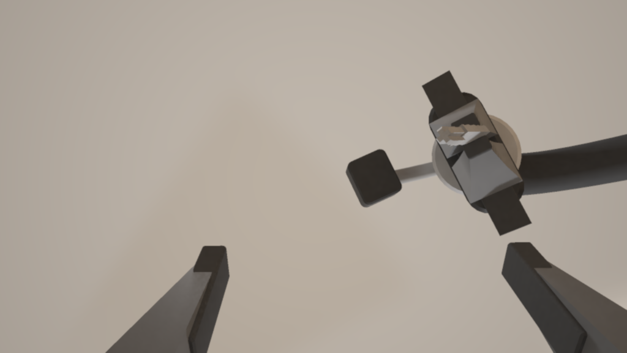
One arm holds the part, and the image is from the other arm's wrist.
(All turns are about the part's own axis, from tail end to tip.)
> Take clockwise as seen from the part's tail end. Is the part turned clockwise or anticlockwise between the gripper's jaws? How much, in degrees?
10 deg clockwise
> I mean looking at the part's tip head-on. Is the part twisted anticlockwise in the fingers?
yes
